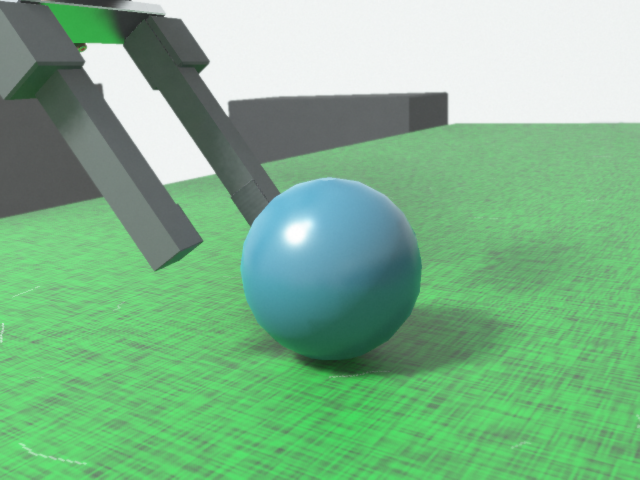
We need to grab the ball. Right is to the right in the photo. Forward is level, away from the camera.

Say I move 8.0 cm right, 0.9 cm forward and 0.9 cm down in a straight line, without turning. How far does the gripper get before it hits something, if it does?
About 1.5 cm
